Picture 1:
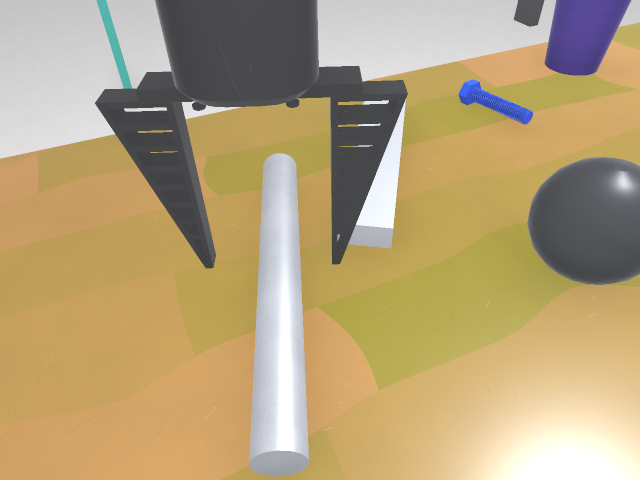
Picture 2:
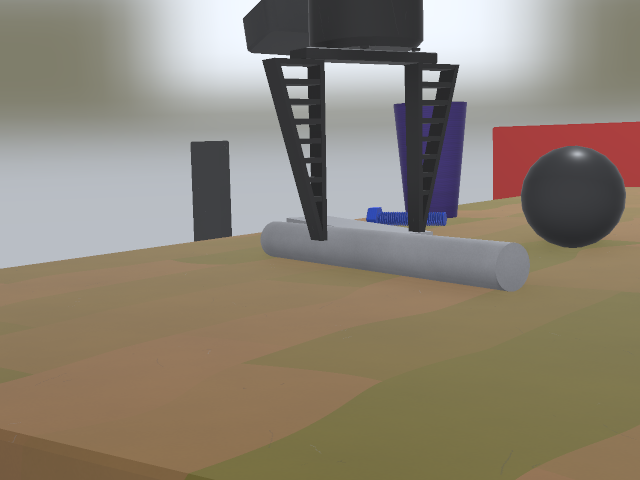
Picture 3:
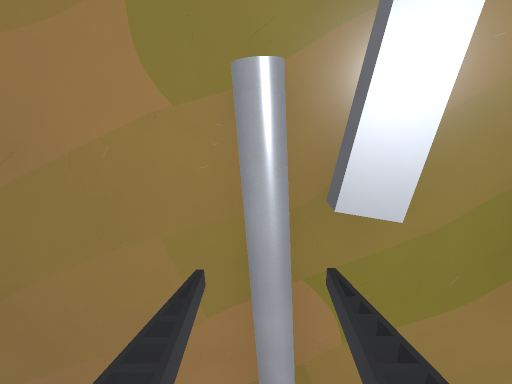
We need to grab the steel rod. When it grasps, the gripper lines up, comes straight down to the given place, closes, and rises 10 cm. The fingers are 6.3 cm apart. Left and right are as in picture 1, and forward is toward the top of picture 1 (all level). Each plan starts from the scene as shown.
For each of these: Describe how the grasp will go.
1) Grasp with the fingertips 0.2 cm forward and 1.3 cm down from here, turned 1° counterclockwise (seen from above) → It's held firmly, and lifts cleanly.
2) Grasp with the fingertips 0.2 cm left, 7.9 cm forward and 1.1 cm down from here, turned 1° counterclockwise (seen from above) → It swings in the fingers, since they grip too far from its center of mass.
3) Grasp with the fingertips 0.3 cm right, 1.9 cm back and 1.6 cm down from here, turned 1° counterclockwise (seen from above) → It's held firmly, and lifts cleanly.
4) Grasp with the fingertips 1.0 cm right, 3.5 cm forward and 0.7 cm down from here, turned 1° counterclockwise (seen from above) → A finger hits the solid steel bar on the way in.
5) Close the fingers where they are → It slips out of the fingers as they lift.
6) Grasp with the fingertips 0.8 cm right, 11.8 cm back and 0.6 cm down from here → The fingers miss it, and close on air.
